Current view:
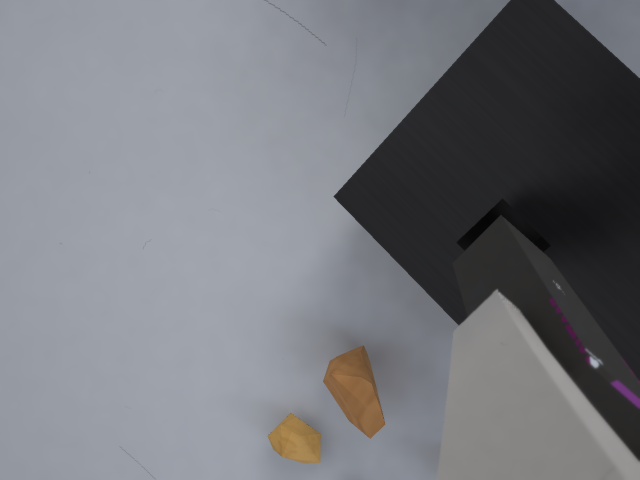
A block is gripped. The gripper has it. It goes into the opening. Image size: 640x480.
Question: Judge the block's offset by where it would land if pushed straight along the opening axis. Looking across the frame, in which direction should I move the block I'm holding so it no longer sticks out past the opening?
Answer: To the left.

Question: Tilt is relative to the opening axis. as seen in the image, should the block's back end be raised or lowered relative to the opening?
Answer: it should be raised.

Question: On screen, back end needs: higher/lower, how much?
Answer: Higher, 4°

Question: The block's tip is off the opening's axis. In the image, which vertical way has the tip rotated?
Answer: Up

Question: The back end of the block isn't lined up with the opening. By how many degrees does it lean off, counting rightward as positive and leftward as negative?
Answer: +17°
